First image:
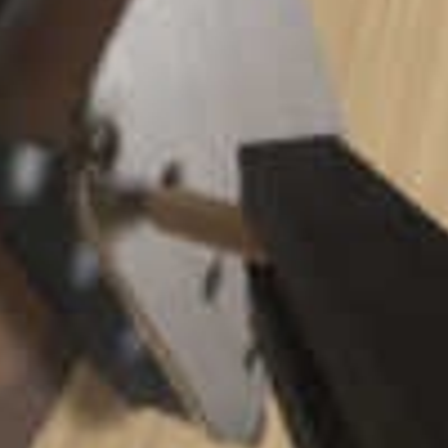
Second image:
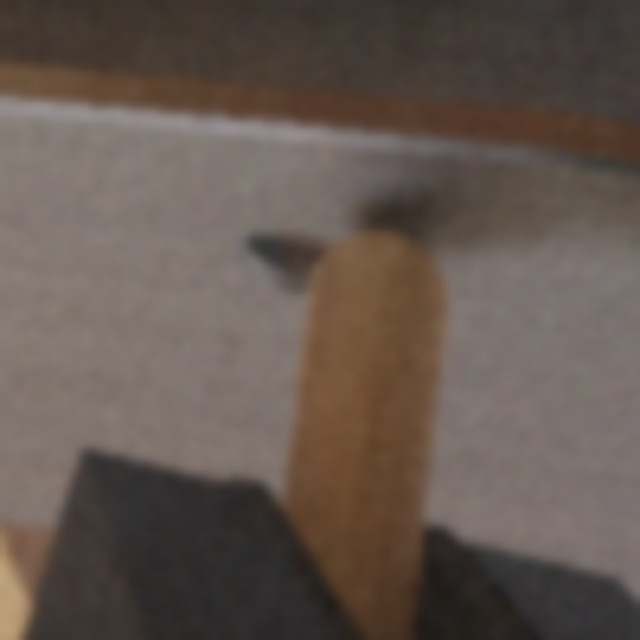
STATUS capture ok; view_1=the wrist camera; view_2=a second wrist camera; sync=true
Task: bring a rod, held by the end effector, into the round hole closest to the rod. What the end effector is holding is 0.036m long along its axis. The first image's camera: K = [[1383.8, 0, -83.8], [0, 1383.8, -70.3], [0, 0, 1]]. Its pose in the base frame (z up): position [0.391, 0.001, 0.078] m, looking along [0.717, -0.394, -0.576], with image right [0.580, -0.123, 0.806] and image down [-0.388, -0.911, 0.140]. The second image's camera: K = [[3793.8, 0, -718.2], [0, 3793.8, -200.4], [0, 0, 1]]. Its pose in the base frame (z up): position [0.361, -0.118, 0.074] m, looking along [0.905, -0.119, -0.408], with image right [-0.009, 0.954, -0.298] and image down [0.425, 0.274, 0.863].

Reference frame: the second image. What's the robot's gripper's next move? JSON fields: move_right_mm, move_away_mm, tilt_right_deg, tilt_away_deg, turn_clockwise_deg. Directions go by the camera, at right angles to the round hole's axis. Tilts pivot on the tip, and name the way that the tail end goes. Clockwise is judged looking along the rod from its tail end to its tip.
{"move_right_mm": -2.5, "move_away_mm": 5.0, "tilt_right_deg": -4, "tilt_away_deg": 4, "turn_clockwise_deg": 0}

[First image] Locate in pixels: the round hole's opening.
(170,188)

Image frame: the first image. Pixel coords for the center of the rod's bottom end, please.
(148,203)

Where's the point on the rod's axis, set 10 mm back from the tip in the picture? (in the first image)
(231,227)

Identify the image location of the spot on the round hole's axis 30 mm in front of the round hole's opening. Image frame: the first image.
(442,262)

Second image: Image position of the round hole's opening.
(314,267)

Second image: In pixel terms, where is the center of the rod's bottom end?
(386,239)

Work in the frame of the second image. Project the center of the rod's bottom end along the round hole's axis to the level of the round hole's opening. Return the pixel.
(387,235)

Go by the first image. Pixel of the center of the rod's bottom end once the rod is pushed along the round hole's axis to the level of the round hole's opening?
(147,203)
